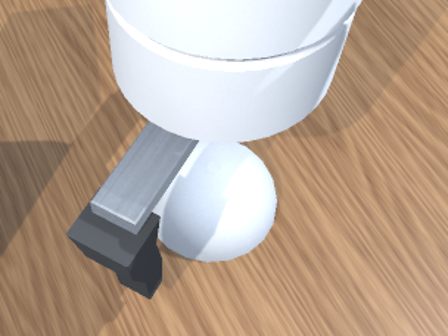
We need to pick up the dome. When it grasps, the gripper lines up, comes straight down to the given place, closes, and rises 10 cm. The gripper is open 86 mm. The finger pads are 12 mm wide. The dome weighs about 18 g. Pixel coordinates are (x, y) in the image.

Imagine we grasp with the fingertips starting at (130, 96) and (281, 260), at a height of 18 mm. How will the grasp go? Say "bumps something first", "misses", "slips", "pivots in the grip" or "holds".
slips
